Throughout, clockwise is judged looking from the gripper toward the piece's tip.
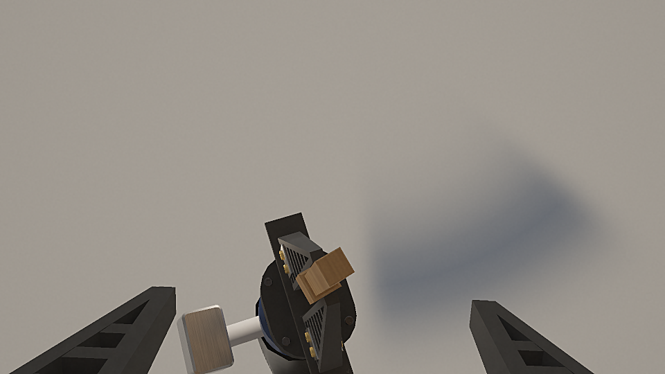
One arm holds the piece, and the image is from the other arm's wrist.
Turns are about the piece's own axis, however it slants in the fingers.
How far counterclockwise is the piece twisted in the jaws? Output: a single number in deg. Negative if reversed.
-12.6
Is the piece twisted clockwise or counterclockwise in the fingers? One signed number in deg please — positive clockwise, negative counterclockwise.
+12.6
